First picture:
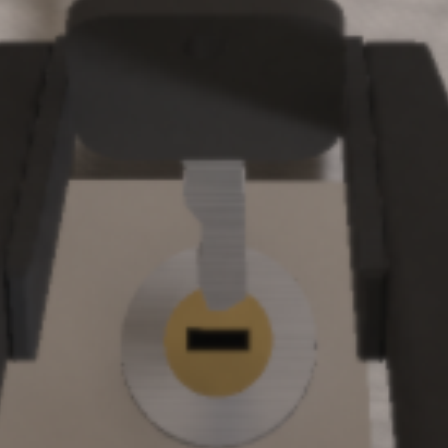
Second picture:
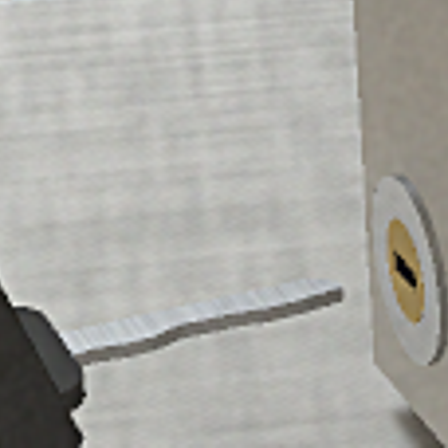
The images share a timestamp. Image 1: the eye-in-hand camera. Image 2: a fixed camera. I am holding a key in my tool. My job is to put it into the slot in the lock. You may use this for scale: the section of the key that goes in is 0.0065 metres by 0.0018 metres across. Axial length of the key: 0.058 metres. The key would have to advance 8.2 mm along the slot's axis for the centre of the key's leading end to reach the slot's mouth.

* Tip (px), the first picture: (217, 301)
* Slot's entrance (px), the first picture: (218, 339)
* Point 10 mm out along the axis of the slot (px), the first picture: (216, 301)
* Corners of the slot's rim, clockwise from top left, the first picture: (187, 327), (250, 328), (250, 351), (186, 351)
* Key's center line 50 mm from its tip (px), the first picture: (206, 54)
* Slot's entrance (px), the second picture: (405, 270)
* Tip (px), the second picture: (340, 290)
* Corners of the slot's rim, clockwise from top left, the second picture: (394, 248), (415, 272), (416, 293), (395, 269)
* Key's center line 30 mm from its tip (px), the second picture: (96, 345)
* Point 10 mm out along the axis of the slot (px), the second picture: (326, 288)
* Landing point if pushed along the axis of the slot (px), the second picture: (405, 276)
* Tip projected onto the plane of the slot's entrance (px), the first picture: (218, 333)
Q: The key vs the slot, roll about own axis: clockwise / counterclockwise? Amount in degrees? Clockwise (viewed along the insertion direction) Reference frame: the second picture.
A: 0°
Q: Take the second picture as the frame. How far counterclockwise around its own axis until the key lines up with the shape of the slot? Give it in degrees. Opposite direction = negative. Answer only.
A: 0
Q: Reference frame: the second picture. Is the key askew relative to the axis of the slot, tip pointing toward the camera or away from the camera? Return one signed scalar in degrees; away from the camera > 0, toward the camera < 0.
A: 0
